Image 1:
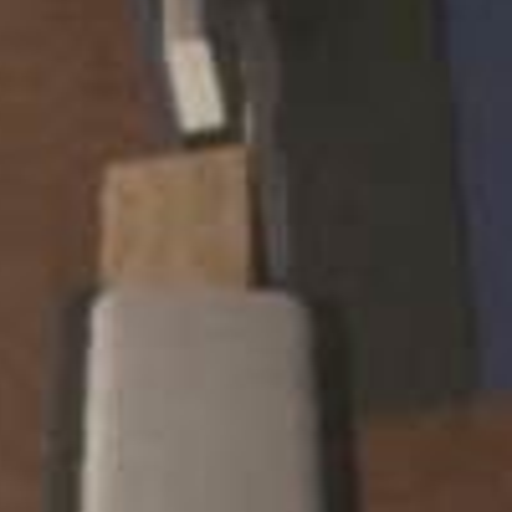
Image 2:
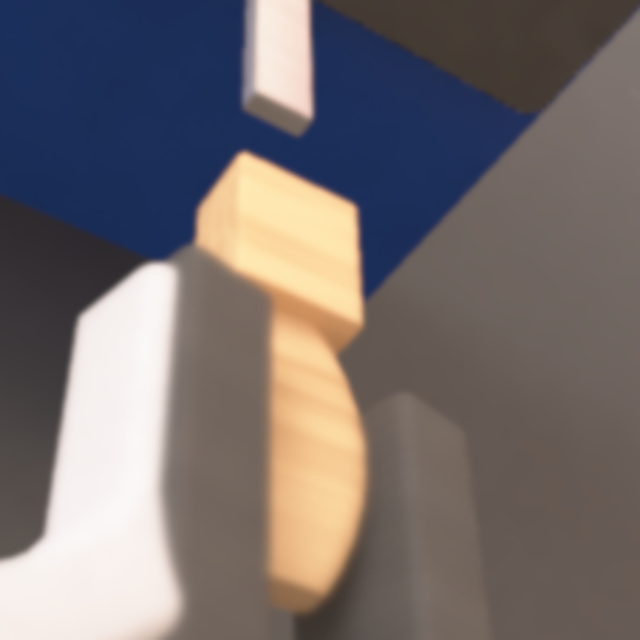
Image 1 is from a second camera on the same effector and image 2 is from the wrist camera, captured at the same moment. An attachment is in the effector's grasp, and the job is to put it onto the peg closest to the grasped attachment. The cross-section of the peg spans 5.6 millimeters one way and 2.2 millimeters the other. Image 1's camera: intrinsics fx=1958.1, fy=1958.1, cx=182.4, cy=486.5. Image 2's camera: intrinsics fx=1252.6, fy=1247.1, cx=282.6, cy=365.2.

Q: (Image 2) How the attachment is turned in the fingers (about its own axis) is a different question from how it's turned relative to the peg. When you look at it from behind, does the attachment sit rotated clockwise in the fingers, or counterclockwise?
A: counterclockwise
